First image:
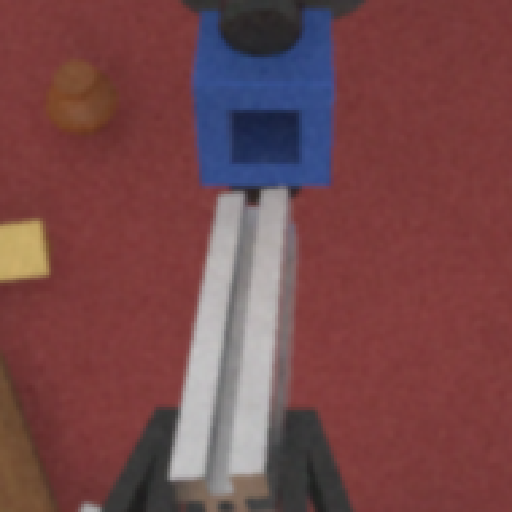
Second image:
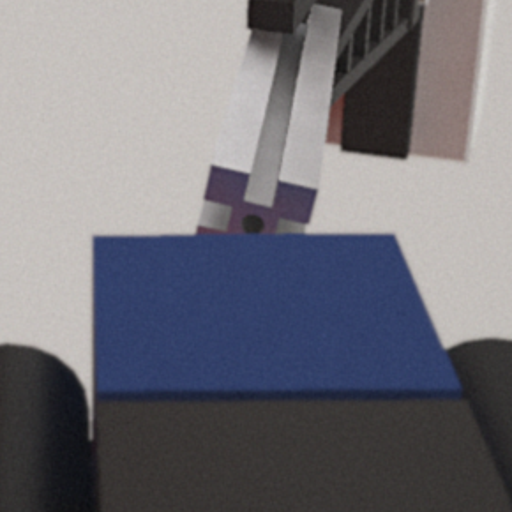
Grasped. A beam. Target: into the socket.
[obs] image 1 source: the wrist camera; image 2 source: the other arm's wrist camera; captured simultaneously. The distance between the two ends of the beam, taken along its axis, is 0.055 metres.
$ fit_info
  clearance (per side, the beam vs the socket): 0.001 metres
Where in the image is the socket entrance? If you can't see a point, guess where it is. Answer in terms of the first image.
(264, 137)
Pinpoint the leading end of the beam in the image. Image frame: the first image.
(259, 219)
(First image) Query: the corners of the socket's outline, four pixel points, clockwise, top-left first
(226, 109), (300, 109), (300, 164), (229, 164)
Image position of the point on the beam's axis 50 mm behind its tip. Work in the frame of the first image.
(230, 471)
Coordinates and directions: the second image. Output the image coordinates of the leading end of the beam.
(252, 224)
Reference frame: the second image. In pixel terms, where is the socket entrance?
(236, 359)
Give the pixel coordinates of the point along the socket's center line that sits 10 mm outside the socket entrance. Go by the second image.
(223, 294)
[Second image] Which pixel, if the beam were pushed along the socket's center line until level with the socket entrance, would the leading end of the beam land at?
(286, 360)
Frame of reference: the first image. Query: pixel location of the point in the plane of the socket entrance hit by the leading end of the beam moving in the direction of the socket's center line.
(262, 119)
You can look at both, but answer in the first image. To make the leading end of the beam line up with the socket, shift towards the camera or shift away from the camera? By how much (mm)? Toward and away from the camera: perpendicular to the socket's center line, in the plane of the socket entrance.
away, 3.9 mm
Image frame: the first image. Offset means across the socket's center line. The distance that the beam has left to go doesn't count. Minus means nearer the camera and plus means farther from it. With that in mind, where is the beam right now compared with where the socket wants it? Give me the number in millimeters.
-3.9 mm
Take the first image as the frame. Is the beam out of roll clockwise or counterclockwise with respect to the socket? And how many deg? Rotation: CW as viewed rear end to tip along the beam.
counterclockwise, 9.7 degrees
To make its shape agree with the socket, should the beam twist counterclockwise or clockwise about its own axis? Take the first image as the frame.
clockwise
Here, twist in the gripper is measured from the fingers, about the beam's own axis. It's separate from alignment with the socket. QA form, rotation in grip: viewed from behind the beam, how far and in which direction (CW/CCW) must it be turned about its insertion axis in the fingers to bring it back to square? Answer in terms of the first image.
9.5° CW
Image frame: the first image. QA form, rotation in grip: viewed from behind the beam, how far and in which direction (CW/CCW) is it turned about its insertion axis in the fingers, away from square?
9.5° CCW
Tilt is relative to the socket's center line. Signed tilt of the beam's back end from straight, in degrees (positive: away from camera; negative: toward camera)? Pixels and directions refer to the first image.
-11.7°
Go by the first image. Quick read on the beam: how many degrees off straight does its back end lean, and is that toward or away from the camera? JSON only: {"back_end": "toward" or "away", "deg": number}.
{"back_end": "toward", "deg": 11.7}
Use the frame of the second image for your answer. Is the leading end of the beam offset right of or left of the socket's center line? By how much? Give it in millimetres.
right, 3.8 mm
